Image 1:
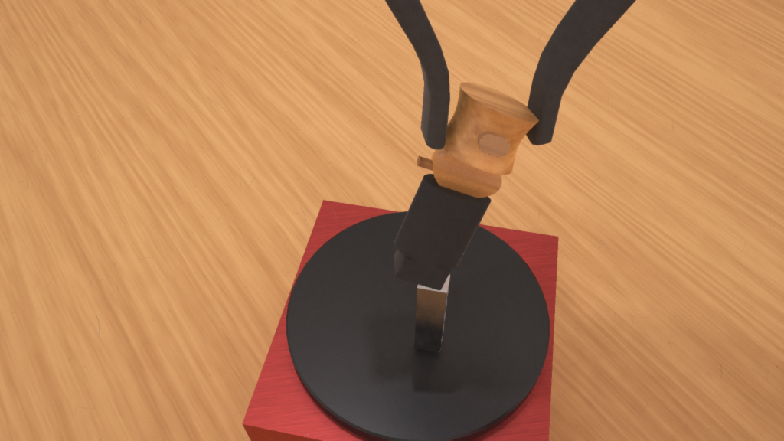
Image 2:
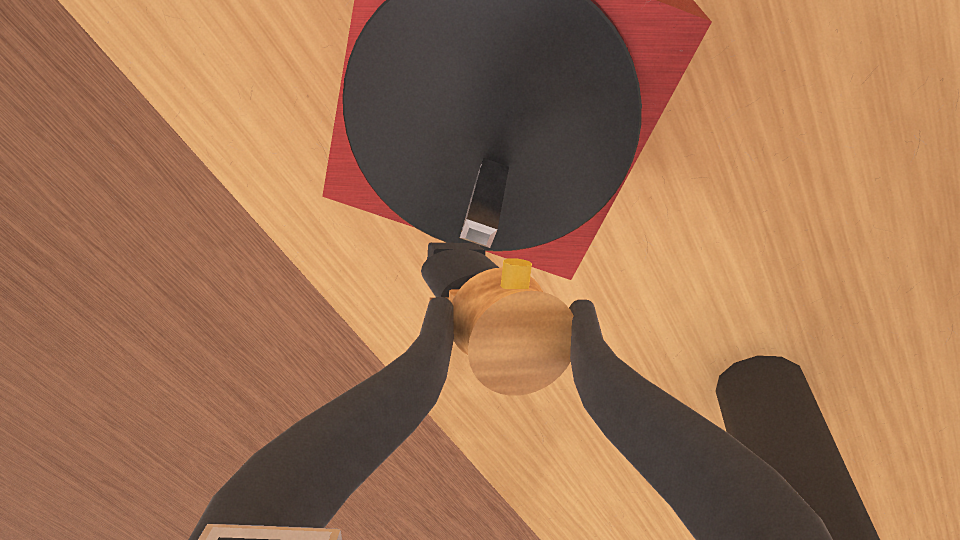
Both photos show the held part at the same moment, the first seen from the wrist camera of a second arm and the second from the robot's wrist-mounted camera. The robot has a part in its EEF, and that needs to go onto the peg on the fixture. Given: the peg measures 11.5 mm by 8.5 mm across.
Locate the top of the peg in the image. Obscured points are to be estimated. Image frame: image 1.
[434, 278]
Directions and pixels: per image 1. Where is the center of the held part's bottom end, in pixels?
[416, 273]
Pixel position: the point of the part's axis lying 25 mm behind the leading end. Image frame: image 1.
[444, 216]
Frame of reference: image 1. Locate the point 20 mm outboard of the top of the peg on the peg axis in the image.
[436, 247]
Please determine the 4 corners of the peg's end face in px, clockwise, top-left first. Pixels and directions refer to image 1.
[425, 271], [445, 275], [443, 285], [423, 282]
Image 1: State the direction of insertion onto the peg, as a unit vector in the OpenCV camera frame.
[0.01, 0.63, 0.78]
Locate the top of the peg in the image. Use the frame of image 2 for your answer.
[477, 236]
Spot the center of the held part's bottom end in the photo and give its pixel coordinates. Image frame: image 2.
[451, 263]
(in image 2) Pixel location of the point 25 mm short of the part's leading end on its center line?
[471, 285]
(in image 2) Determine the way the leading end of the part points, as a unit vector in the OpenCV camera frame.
[-0.29, -0.28, 0.91]
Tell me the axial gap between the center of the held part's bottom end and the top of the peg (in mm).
11
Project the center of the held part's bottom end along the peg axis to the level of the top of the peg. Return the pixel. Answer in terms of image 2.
[456, 245]
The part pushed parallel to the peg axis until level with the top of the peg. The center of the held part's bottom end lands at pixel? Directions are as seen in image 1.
[415, 289]
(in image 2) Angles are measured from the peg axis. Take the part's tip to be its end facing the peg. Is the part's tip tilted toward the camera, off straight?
No.
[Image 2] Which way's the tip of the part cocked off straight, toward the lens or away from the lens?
Away
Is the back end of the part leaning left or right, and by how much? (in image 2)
Right, 19°
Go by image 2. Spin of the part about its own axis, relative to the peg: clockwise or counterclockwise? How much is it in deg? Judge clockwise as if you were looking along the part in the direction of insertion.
10 degrees counterclockwise
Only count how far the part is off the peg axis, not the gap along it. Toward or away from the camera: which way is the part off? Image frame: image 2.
Away from the camera
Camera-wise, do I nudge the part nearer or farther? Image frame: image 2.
nearer
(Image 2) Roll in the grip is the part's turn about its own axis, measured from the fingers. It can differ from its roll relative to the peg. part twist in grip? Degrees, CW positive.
+6°
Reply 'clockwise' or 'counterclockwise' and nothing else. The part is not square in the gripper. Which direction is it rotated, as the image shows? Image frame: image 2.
clockwise
